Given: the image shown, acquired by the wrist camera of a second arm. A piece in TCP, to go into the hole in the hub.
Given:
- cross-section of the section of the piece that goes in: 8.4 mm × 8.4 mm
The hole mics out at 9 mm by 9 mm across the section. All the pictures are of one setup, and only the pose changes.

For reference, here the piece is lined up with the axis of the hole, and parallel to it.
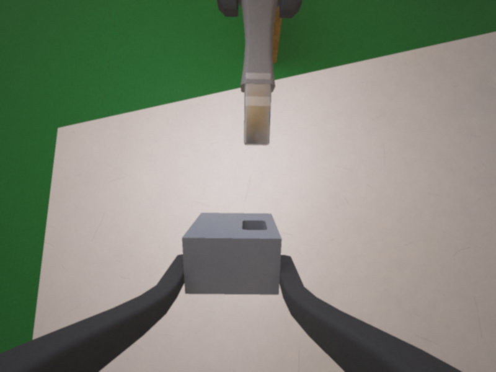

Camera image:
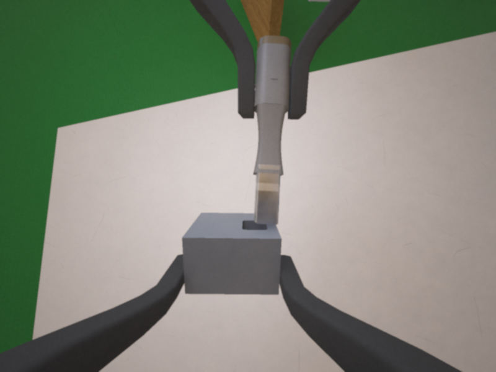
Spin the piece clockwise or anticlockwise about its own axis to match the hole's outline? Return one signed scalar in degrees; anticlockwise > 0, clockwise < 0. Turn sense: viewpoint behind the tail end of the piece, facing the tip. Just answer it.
0

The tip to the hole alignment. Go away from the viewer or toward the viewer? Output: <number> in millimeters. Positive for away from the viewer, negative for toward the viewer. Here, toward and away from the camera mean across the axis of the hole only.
0

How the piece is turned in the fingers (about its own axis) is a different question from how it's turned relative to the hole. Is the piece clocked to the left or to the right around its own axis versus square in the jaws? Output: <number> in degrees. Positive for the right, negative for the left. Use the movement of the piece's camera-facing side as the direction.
0

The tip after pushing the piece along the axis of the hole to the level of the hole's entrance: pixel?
(265, 225)

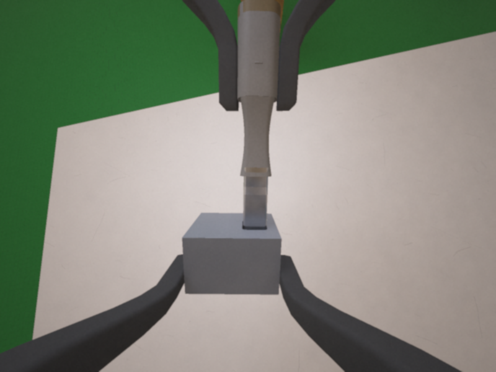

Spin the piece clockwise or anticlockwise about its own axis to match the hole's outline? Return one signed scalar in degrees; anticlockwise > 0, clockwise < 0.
0

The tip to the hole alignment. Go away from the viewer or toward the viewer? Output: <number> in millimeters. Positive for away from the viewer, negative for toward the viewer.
0

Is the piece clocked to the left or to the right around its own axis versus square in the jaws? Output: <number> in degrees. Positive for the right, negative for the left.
+6

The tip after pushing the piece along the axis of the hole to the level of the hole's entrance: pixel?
(254, 224)

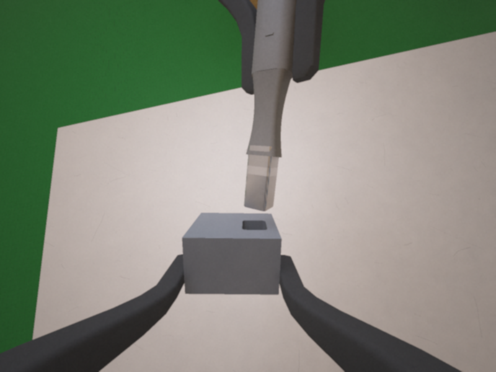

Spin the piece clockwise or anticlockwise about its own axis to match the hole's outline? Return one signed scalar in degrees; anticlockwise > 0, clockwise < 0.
+29

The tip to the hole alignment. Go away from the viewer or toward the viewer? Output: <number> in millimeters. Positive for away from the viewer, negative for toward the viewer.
+2

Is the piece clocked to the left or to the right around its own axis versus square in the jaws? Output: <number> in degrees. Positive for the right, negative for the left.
+12

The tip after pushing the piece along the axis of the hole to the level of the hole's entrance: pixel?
(258, 227)

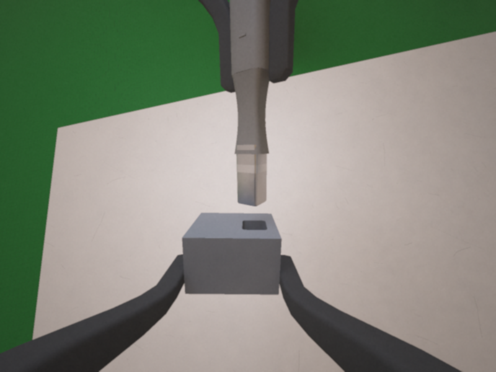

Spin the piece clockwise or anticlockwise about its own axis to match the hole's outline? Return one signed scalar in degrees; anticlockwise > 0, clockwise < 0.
+34

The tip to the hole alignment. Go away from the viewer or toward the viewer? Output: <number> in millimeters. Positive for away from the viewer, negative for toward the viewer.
-2

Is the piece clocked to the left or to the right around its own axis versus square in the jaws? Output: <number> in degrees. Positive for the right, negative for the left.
0

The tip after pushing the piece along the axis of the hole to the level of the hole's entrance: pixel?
(251, 223)

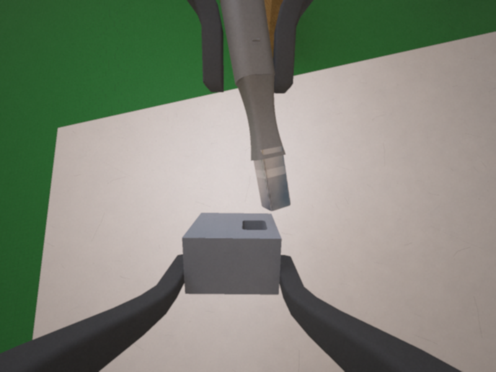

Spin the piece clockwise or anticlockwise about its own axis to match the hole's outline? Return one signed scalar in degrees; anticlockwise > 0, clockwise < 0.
-21

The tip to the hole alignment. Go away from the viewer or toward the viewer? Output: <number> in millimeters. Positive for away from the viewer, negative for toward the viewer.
-1

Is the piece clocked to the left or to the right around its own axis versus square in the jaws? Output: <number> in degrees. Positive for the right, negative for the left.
+21

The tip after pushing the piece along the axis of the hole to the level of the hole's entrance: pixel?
(275, 225)

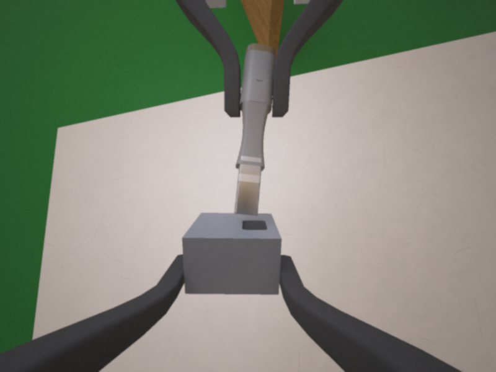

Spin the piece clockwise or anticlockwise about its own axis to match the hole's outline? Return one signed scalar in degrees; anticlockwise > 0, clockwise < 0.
-4

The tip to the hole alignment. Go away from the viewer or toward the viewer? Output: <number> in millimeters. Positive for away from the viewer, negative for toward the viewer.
0

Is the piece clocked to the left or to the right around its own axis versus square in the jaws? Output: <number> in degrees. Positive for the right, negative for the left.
+9

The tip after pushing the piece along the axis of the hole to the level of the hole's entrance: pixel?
(245, 224)

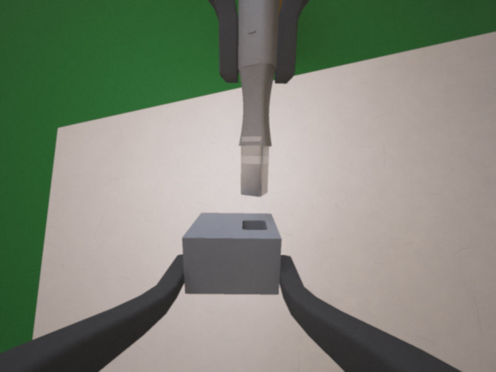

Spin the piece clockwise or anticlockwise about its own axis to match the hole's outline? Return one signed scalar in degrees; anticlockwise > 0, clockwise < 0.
+25

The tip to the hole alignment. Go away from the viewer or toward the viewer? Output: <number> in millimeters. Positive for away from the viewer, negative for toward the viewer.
-4

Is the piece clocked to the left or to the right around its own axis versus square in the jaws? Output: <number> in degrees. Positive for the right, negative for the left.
-25

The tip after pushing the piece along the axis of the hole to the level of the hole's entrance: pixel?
(253, 221)
